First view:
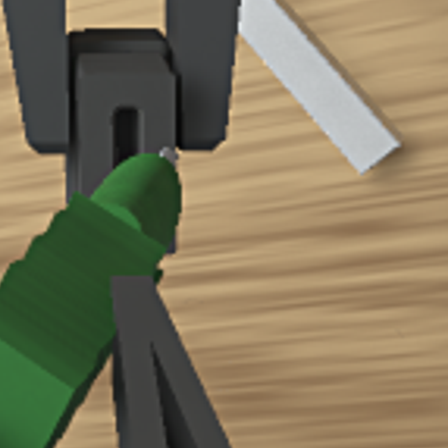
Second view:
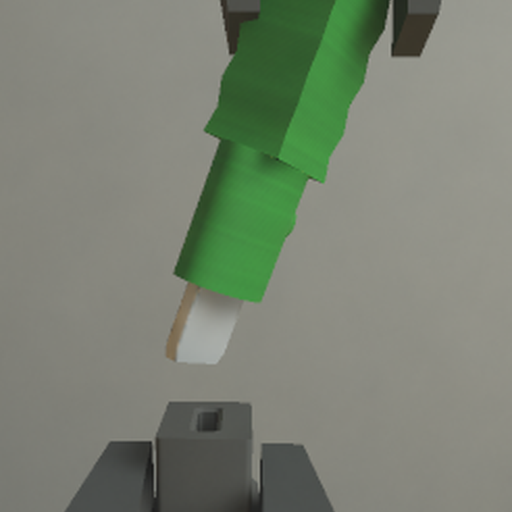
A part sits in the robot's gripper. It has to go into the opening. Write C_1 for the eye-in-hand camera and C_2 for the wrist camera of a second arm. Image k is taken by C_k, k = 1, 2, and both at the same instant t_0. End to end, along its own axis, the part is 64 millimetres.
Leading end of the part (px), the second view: [191, 360]
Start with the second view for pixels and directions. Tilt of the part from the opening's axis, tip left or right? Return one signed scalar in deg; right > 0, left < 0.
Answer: -20
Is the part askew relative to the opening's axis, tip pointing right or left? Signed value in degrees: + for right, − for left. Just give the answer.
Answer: -20
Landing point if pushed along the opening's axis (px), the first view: [145, 171]
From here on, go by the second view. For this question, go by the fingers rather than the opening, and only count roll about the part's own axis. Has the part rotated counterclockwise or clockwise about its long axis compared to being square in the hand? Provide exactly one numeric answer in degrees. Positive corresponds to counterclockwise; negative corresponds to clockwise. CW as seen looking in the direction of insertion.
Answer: -28
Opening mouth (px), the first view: [128, 164]
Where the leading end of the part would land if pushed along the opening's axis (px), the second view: [191, 417]
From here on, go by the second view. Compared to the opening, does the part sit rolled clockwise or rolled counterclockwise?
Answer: Clockwise
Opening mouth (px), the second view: [207, 418]
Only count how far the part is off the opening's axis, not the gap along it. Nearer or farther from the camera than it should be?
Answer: farther
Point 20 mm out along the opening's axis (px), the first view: [142, 215]
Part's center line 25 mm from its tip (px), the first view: [102, 261]
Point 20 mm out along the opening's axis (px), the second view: [208, 285]
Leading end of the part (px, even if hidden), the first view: [152, 192]
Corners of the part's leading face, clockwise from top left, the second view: [164, 356], [206, 359], [217, 364], [175, 362]
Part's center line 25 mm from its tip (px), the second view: [251, 199]
